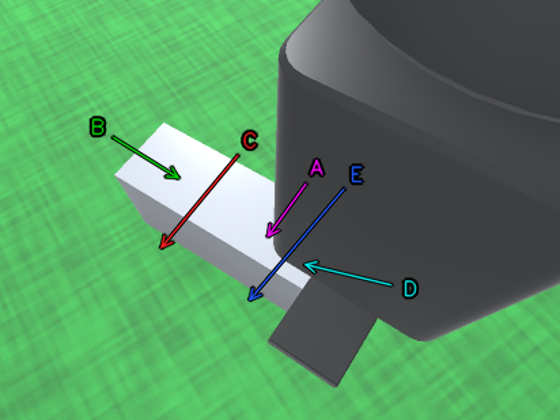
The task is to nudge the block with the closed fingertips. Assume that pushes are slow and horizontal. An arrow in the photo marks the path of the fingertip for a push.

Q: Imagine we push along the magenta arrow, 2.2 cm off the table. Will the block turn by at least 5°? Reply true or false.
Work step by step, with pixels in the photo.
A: The push goes from [306, 183] to [268, 235].
In the photo, it goes mostly down.
The center of mass is at [231, 222].
The push's line passes right of the center of mass.
Pushing down, right of the center of mass, turns it clockwise.
Answer: true
